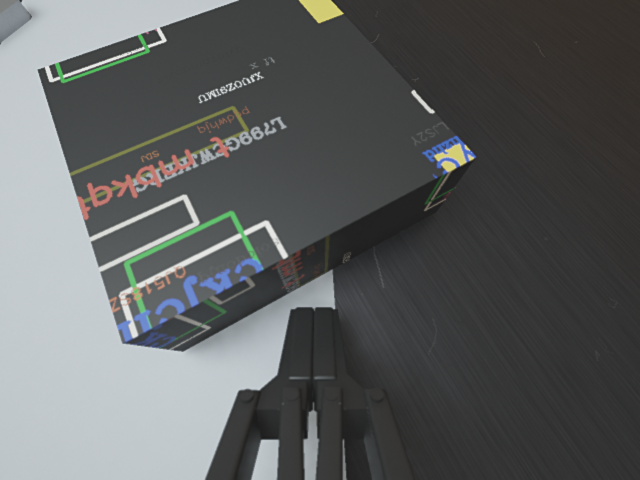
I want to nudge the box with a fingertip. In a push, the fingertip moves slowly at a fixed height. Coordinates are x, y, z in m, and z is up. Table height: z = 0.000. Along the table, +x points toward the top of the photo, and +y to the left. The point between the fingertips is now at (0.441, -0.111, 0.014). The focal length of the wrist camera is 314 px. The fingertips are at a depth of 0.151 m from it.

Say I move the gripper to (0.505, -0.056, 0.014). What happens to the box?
It slides, and turns clockwise by about 25° (seen from above).

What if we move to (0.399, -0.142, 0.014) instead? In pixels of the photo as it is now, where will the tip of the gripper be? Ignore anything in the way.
(386, 424)
